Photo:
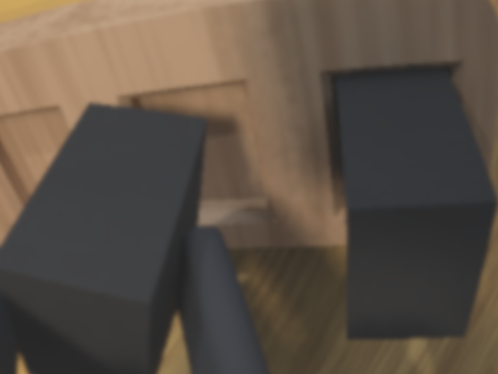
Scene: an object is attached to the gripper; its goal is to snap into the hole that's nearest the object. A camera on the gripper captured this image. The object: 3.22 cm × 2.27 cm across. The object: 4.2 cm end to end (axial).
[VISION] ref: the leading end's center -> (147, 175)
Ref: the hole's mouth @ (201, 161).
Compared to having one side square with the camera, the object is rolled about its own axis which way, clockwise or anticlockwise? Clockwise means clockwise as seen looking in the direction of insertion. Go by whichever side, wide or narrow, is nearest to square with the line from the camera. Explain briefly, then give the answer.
Across its leading end, its midline runs from (95, 167) to (202, 184)
Square to the camera, that would run from (96, 155) to (198, 196)
So it's rolled about 17° anticlockwise
=> Anticlockwise
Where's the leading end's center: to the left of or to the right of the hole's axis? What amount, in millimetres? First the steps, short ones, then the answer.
Leading end at (147, 175), hole at (201, 161)
Gap along the axis ≈ 11.8 mm
Pushed straight in, it lands at (160, 142)
Its miss has a component of 44.7 px to the left
Scale that way ≈ 4.5 px/mm
Offset = 44.7 / 4.5 = 9.9 mm
=> Left, 9.9 mm
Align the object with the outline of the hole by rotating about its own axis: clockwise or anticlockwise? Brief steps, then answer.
Across its leading end, its midline runs from (95, 167) to (202, 184)
Matched to the hole, that would run from (98, 179) to (200, 171)
So it's rolled about 17° clockwise
=> Anticlockwise
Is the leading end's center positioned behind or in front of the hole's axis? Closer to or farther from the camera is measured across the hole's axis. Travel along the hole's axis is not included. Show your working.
Leading end at (147, 175), hole at (201, 161)
Gap along the axis ≈ 11.8 mm
Pushed straight in, it lands at (160, 142)
Its miss has a component of 5.4 px toward the viewer
Scale that way ≈ 3.52 px/mm
Offset = 5.4 / 3.52 = 1.5 mm
=> In front
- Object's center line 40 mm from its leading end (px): (81, 337)
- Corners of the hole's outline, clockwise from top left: (127, 102), (240, 88), (266, 216), (168, 220)
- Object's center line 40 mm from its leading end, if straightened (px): (81, 337)
